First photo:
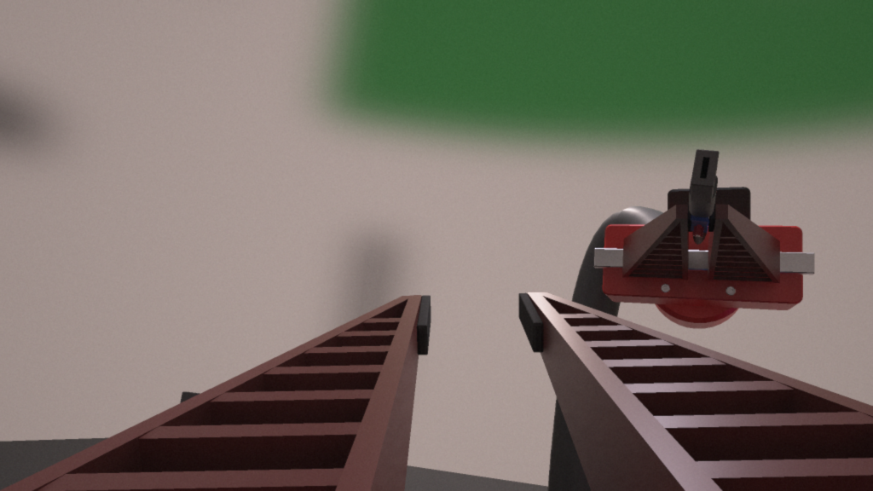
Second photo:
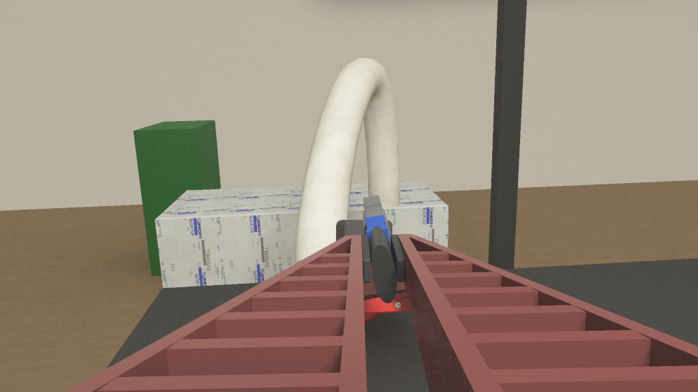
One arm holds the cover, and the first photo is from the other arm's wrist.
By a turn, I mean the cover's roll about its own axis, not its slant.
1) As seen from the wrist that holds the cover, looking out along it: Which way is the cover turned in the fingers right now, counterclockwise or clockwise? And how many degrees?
counterclockwise, 8°
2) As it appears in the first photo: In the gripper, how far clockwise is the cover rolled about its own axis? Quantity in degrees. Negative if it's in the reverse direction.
8
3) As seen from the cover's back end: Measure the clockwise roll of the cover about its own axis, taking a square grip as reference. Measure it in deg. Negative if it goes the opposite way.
-8
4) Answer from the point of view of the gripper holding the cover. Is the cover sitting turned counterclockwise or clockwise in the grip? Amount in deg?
counterclockwise, 8°
